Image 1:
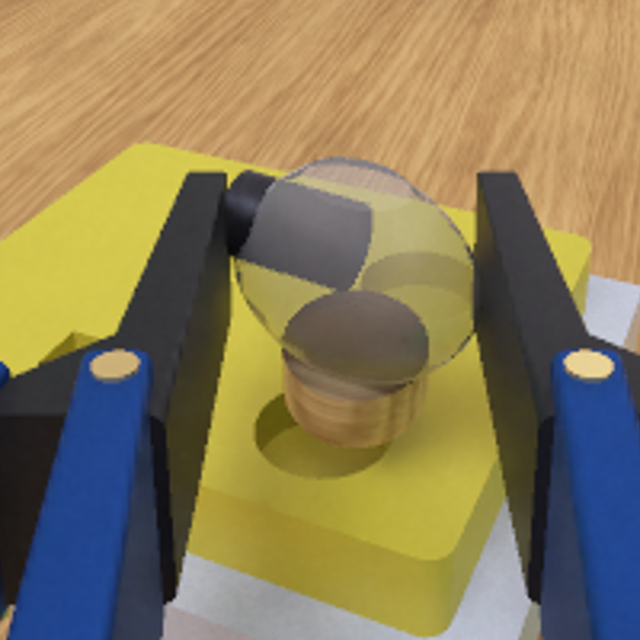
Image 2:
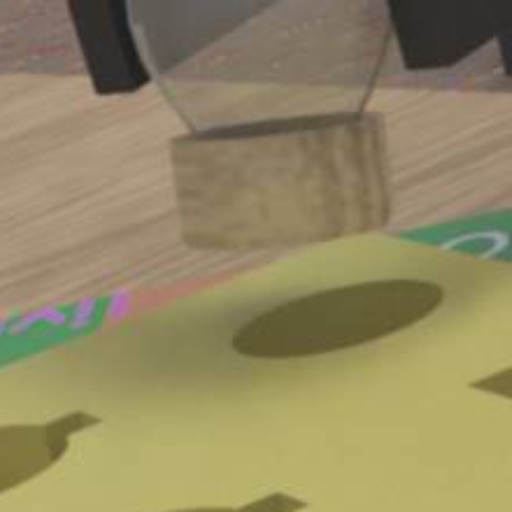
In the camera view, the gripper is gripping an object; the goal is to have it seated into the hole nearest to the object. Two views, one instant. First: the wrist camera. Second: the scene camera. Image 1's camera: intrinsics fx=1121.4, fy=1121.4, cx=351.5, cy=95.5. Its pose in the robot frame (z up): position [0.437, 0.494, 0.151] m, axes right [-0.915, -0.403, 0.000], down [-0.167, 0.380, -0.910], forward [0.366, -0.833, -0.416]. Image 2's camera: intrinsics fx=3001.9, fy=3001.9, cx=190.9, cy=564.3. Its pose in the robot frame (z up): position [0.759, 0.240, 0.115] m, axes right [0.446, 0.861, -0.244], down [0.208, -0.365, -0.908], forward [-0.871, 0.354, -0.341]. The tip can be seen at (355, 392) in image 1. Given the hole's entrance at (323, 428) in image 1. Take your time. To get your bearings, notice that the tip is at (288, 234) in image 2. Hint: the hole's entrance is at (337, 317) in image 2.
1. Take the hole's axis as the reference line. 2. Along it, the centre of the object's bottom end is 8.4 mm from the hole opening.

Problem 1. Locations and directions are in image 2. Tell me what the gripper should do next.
Tilt the object's upper end 7 degrees left and 8 degrees toward the camera, pivoting on its tip. Move the object 2.8 mm right and 4.4 mm toward the camera. Then slide it straight in.
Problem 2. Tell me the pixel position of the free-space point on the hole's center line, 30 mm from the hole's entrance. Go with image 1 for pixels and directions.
(321, 267)
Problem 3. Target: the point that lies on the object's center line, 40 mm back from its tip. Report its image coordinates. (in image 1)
(356, 190)
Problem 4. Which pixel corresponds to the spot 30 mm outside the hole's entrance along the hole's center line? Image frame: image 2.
(267, 29)
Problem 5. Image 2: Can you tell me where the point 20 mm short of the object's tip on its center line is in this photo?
(264, 35)
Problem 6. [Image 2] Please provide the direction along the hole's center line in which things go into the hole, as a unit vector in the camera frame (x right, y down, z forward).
[0.24, 0.91, 0.34]
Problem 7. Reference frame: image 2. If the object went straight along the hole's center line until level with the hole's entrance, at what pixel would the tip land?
(307, 313)
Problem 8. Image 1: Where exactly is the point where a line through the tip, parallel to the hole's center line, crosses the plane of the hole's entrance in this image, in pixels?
(355, 435)
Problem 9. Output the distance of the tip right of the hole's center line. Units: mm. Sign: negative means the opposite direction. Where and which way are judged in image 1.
4.9
